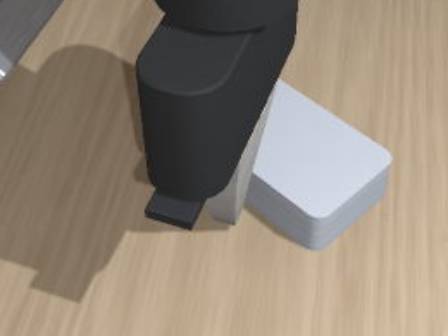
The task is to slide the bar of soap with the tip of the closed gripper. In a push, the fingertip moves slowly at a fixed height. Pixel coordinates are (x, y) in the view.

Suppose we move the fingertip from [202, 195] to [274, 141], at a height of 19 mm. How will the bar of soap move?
It slides, and turns clockwise by about 20° (seen from above).
